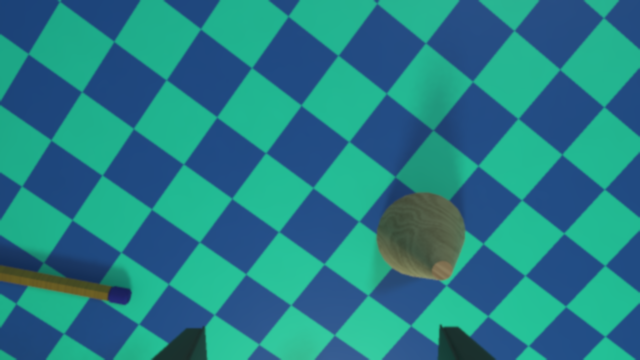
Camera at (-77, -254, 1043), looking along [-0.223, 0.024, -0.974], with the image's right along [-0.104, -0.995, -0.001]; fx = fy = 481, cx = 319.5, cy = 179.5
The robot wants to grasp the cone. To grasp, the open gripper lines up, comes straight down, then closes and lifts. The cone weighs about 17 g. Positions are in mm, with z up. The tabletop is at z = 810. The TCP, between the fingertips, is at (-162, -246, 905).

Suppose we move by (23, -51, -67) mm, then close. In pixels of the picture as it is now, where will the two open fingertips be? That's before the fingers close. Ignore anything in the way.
(346, 202) and (514, 201)

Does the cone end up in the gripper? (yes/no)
no

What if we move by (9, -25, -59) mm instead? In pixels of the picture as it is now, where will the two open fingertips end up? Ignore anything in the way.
(292, 244) and (462, 243)
